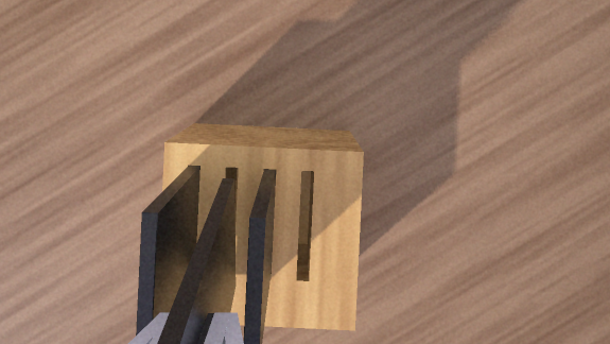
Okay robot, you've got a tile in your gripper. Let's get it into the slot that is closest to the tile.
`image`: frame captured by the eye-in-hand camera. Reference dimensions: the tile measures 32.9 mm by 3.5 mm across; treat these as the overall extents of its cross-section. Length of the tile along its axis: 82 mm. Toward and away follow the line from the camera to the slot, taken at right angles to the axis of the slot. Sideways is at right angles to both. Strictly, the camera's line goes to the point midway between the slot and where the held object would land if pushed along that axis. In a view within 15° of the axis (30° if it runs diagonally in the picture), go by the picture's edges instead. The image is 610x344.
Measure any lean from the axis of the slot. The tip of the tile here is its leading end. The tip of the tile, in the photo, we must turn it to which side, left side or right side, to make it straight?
right

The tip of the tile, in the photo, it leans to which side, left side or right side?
left

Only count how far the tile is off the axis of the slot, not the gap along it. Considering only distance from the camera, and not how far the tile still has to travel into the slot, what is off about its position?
It is too far from the camera

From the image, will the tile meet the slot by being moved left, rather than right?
Yes

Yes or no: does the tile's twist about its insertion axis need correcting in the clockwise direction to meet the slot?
Yes

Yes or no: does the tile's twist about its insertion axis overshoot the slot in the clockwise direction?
No

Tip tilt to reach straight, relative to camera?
5° away from the camera.

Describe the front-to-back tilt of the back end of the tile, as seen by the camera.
Leaning away from the camera
